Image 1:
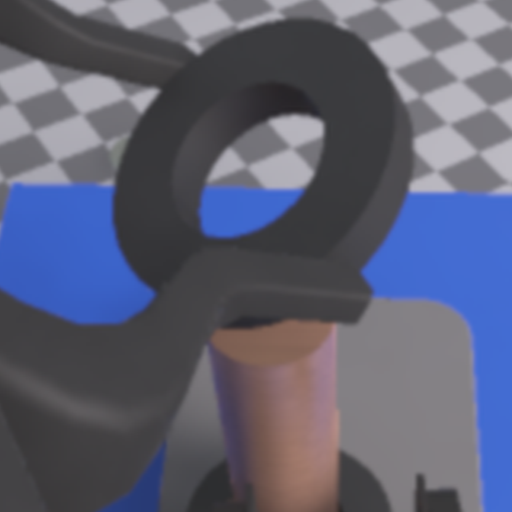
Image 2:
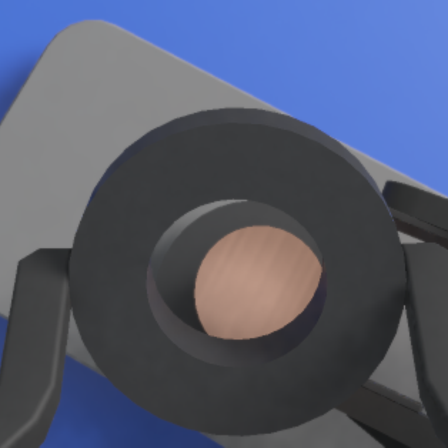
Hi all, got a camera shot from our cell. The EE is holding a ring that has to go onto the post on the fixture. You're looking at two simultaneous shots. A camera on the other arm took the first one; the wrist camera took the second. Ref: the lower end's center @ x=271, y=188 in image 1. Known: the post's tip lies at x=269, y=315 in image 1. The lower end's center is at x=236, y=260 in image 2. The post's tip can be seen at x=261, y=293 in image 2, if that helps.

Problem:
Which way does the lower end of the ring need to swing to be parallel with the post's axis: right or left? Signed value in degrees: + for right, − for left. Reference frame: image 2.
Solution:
0
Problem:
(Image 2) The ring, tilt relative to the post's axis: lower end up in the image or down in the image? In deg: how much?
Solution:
28° up
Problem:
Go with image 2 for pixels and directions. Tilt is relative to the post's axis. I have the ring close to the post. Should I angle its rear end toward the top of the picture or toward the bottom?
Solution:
Top
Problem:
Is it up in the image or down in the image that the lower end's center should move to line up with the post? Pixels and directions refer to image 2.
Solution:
Down
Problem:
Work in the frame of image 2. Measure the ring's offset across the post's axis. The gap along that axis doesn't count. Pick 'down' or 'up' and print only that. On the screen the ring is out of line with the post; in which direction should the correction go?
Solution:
down
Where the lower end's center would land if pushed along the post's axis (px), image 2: x=236, y=269
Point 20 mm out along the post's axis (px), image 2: x=264, y=287
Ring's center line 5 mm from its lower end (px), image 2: x=236, y=278
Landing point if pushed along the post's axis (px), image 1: x=279, y=291
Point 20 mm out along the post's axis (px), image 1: x=258, y=202
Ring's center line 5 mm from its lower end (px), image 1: x=251, y=166
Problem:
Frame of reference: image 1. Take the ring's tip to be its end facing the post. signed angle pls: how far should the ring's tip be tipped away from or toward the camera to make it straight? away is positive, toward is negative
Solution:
-11°
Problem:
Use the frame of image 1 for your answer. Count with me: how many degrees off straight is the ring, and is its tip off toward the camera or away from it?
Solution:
11 degrees, away from the camera.
